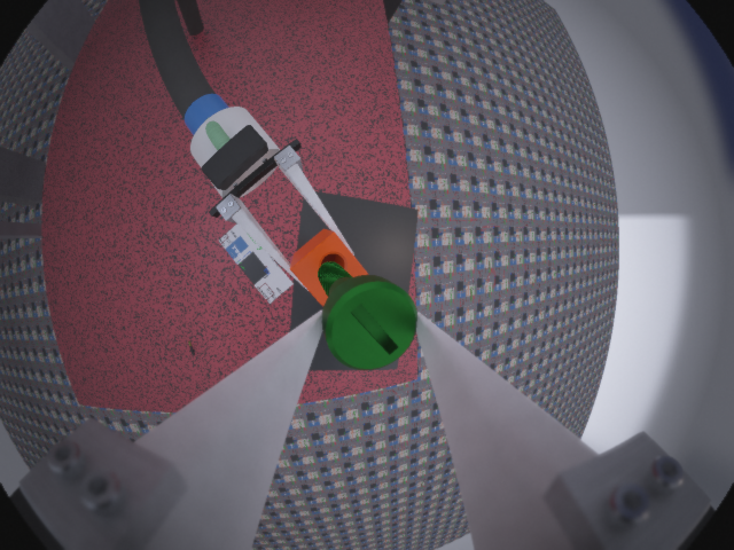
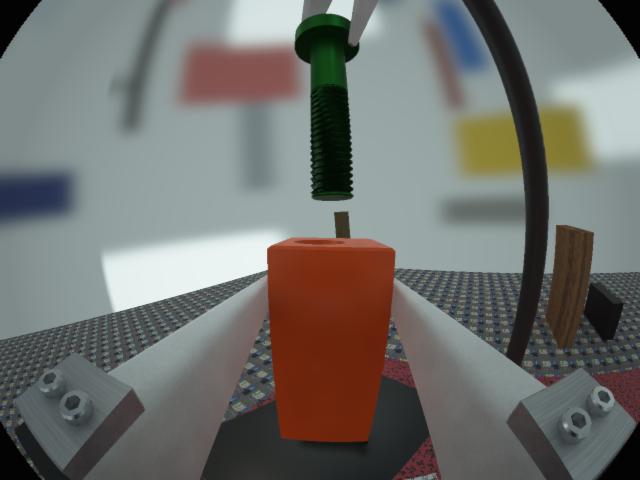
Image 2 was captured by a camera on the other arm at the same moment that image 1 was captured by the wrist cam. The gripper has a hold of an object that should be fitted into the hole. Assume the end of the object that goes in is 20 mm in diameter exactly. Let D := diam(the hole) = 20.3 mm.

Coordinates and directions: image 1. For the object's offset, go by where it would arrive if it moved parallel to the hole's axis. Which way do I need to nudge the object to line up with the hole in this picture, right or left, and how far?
Right, 5.0 mm
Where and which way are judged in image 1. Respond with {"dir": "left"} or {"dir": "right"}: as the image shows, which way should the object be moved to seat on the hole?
{"dir": "right"}
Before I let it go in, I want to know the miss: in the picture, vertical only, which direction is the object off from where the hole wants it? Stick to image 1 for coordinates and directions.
Down
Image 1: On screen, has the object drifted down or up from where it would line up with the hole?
Down
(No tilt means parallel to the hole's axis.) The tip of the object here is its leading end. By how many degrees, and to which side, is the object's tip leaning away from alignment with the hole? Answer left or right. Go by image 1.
3 degrees, left
